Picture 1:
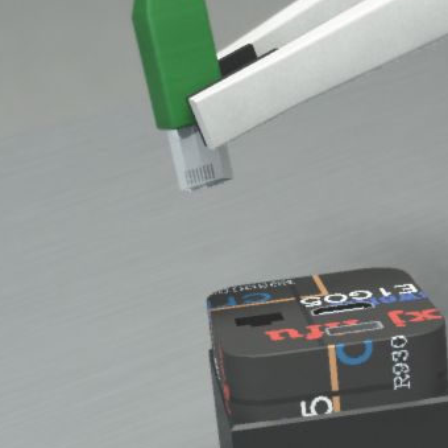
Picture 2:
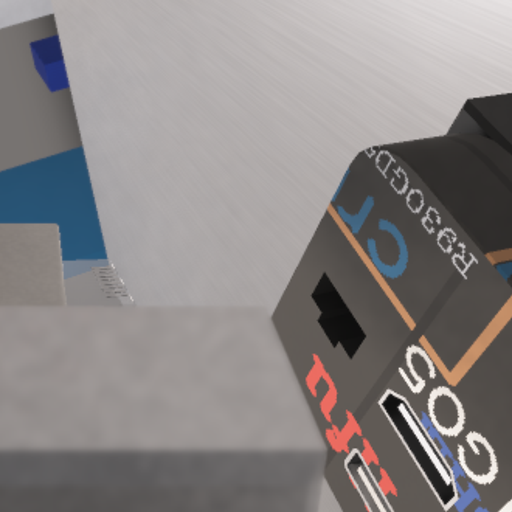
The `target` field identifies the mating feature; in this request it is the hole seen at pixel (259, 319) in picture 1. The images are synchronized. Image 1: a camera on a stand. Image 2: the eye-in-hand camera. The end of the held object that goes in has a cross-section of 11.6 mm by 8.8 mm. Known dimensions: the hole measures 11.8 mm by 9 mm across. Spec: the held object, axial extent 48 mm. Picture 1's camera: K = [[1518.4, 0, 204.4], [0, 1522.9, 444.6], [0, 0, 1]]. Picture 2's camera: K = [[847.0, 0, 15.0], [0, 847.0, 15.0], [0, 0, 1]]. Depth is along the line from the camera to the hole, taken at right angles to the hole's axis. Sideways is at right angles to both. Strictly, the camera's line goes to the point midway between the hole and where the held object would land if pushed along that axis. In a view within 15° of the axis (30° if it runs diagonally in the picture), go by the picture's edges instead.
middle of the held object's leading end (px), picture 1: [207, 184]
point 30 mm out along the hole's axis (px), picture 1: [246, 201]
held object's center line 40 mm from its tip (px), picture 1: [169, 16]
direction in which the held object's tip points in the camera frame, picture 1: [0.22, 0.93, 0.29]
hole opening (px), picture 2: [337, 314]
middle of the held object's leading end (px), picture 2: [119, 298]
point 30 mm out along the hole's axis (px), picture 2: [168, 351]
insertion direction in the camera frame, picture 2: [0.96, -0.08, 0.28]
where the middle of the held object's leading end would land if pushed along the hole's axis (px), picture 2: [311, 261]
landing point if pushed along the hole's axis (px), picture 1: [222, 321]
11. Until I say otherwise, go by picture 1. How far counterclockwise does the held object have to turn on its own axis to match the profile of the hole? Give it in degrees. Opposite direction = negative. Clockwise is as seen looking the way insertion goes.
-19.7
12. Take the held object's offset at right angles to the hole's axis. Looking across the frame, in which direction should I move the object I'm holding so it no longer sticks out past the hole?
To the right.
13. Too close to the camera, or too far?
Too far.
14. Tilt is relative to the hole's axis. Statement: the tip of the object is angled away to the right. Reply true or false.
true
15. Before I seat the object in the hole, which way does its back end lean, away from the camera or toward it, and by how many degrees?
Away from the camera, by 4.2 degrees.
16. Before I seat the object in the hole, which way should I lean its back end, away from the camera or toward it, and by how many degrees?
Toward the camera, by 4.2 degrees.
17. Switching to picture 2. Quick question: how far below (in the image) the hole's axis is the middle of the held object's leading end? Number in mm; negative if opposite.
-8.8
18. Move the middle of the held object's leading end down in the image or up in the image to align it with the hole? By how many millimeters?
down, 8.8 mm
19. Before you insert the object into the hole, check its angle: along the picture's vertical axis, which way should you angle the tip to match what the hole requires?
Up
